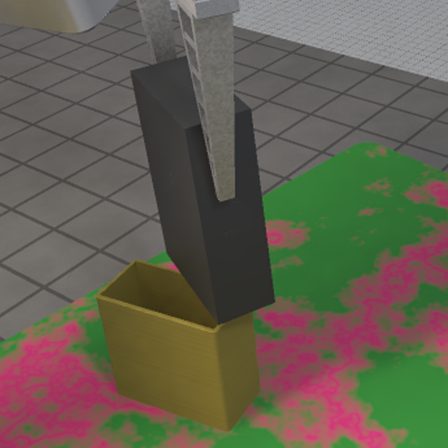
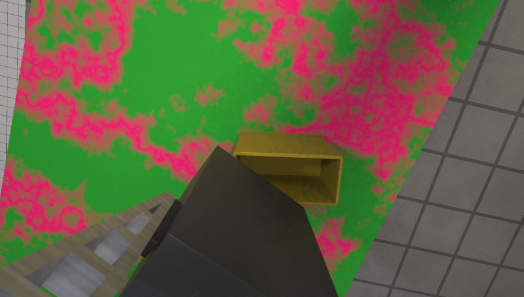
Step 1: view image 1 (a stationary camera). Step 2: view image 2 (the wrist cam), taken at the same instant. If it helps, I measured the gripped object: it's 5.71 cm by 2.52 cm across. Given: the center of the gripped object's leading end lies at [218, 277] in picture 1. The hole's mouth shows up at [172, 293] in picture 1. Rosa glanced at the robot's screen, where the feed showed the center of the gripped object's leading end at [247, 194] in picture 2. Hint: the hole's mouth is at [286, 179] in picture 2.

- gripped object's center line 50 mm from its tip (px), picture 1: [202, 178]
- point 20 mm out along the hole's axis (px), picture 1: [166, 256]
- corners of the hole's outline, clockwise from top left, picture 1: [99, 294], [135, 261], [246, 292], [214, 329]
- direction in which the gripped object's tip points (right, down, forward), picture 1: [0.05, 0.84, 0.55]
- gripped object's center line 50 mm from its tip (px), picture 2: [244, 246]
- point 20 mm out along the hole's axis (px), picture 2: [290, 193]
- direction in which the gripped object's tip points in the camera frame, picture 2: [-0.01, -0.23, 0.97]
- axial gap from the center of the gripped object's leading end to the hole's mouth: 11.6 mm
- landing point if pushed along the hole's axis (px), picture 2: [248, 186]
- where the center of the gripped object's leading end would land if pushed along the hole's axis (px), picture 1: [221, 298]
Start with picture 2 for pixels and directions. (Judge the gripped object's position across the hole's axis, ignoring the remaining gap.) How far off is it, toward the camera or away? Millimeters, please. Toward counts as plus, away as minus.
-2.7 mm
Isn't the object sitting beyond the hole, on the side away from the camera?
Yes
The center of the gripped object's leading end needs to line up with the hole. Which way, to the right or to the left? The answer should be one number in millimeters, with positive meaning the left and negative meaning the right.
-22.1
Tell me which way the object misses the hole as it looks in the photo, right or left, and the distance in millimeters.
Left, 22.1 millimeters
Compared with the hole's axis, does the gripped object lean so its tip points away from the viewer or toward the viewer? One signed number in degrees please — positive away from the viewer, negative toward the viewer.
1
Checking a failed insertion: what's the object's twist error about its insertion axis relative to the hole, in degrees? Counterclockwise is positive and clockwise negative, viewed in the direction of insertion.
-35°
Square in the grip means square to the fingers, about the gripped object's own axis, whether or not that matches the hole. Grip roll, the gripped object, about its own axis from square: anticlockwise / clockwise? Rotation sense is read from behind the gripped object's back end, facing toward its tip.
anticlockwise
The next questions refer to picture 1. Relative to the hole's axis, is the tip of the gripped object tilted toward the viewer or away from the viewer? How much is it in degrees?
0 degrees
